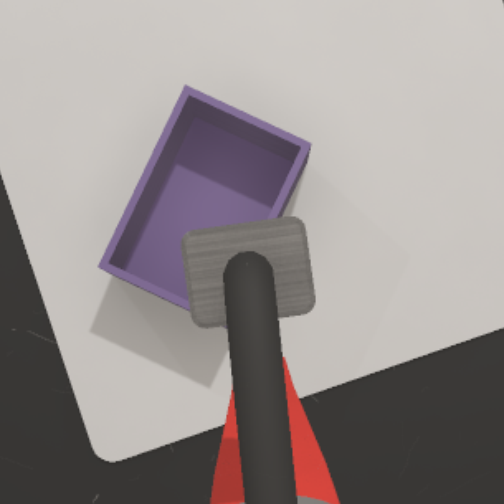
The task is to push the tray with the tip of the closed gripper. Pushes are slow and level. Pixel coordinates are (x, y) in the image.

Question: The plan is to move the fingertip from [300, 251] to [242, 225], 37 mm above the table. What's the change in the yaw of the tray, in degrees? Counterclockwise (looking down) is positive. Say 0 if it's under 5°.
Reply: 0

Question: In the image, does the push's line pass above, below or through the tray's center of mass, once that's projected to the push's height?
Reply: Through it

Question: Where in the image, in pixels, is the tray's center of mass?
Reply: [208, 213]
